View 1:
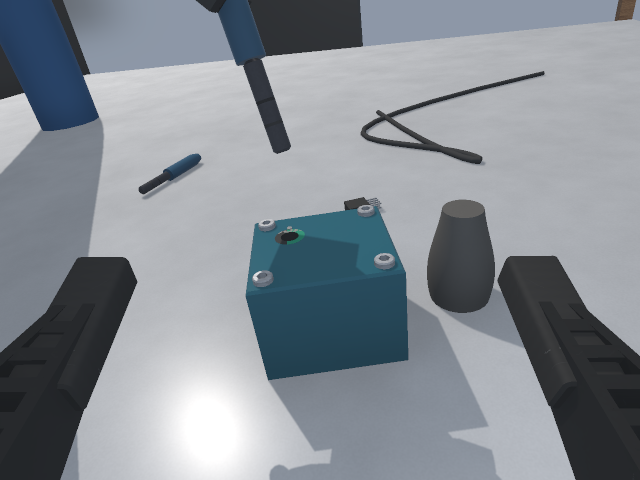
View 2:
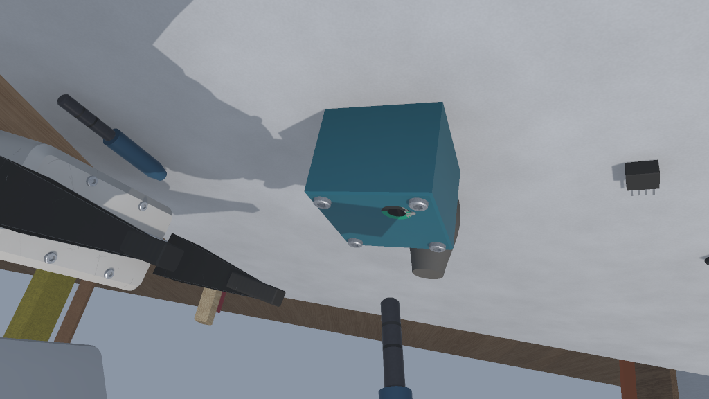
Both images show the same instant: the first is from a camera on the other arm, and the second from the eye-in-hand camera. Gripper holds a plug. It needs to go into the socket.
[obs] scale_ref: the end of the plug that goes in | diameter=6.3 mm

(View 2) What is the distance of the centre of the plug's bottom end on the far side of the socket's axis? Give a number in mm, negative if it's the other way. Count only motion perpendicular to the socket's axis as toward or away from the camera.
2.4
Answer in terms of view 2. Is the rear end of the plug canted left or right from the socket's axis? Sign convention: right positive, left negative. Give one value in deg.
10
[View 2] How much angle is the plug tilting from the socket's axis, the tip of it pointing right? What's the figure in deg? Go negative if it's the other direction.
-10
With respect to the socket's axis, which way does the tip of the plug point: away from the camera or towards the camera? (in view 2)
Away
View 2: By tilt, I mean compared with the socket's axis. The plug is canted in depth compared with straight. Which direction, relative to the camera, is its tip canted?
Away from the camera
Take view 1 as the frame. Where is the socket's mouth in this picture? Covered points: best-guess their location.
[289, 236]
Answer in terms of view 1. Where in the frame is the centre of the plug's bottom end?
[283, 151]
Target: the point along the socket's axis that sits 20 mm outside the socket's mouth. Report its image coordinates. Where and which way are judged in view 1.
[280, 186]
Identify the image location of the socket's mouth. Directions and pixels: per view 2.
[396, 212]
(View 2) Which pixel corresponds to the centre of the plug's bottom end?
[389, 300]
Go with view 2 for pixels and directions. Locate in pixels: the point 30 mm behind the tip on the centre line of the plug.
[395, 391]
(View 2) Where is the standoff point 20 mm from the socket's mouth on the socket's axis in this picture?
[388, 264]
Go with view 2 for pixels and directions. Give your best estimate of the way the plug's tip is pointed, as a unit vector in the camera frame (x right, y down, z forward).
[0.00, -0.76, 0.65]
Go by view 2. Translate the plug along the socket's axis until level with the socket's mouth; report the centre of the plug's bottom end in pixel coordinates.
[402, 216]
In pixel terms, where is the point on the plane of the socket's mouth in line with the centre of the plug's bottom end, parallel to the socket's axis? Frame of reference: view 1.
[297, 233]
